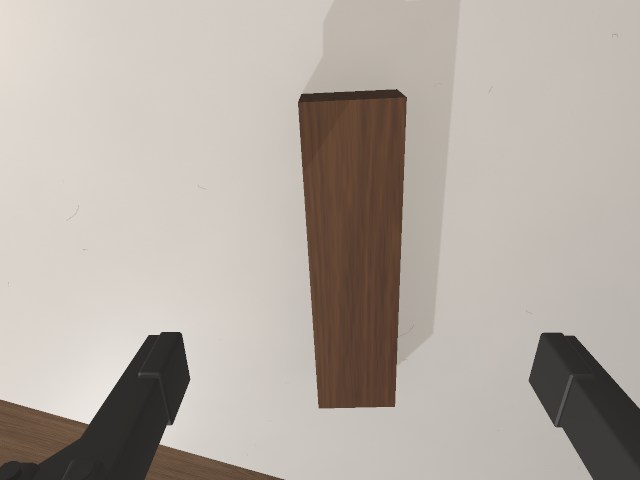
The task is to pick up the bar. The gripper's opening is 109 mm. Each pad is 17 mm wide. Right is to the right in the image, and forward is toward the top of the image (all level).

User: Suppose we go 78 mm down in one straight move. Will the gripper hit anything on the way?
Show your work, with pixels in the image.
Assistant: Path of the gripper's tip: (359, 356) to (348, 245)
Height above the table: 65 mm to -13 mm
After 65 mm, a finger hits the table at (470, 276).
Answer: Yes.
